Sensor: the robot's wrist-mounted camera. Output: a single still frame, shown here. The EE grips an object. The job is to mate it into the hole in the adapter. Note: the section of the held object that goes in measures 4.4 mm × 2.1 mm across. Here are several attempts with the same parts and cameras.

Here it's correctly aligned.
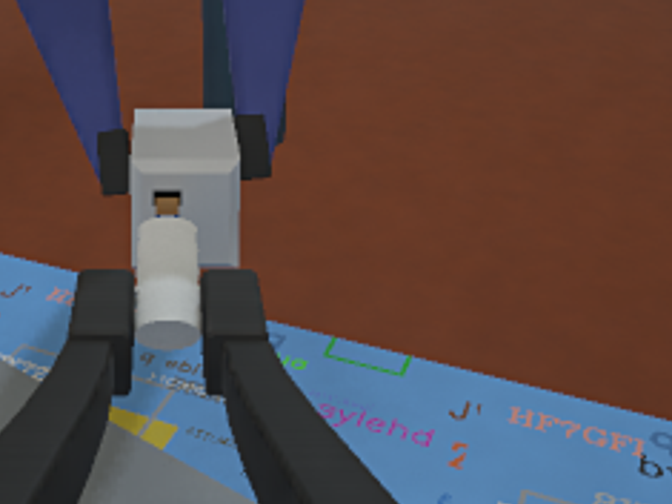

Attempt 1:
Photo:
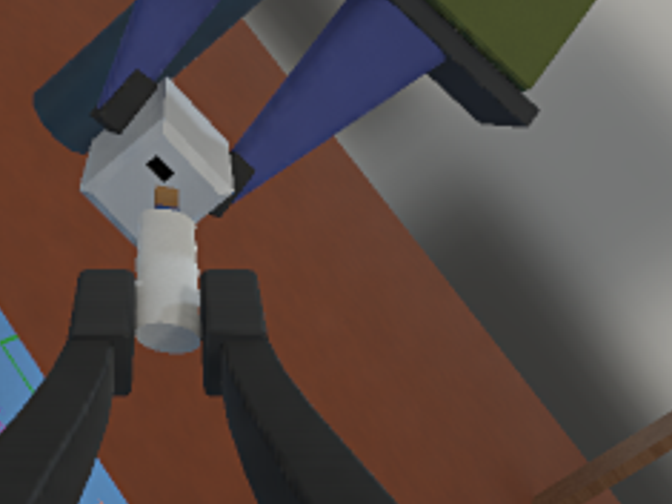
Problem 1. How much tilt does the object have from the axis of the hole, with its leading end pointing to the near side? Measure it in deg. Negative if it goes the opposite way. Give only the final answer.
4.0
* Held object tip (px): (165, 191)
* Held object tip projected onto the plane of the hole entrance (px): (166, 173)
